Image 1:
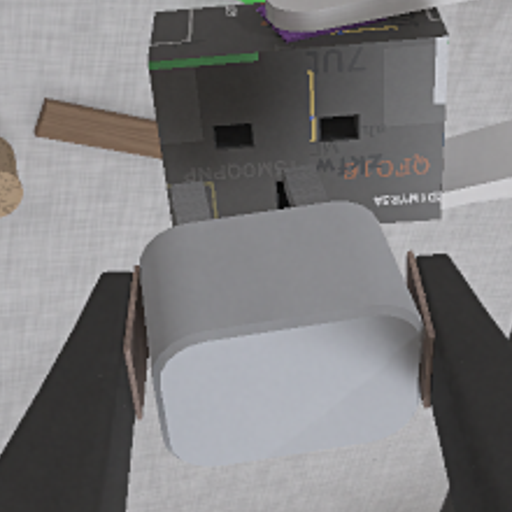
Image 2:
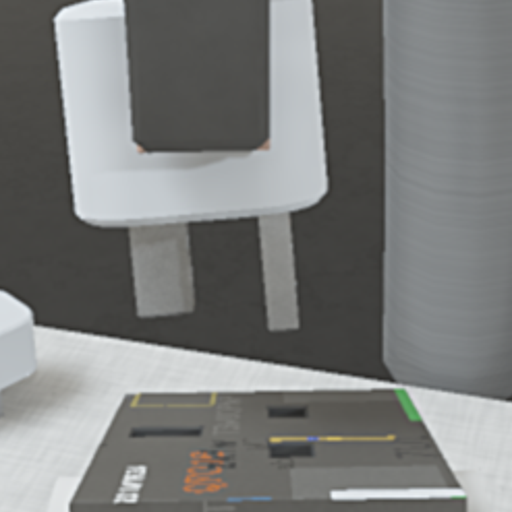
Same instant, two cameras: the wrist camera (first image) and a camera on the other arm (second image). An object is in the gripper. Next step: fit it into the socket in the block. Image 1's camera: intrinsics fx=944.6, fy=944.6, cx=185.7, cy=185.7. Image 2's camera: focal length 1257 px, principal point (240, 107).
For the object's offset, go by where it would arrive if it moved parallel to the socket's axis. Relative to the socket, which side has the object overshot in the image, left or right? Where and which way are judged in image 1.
Left
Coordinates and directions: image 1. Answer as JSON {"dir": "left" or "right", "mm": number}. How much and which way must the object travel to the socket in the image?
{"dir": "right", "mm": 9}
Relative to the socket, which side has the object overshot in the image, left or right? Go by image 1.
Left
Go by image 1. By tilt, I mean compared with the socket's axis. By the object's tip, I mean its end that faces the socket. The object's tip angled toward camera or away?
toward
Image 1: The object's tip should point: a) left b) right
b
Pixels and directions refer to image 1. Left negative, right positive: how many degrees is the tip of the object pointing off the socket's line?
-8.4°
